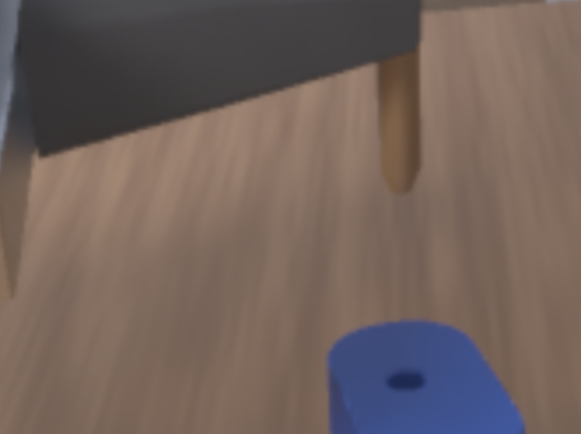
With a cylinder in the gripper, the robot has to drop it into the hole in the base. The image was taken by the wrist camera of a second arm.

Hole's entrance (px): x=406, y=379
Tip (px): x=401, y=188
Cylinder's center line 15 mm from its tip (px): x=398, y=90
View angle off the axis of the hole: 60 deg
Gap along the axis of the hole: 31.3 mm
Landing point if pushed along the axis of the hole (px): x=402, y=379
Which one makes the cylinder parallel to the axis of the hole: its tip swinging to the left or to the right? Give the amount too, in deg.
Left, 1 deg
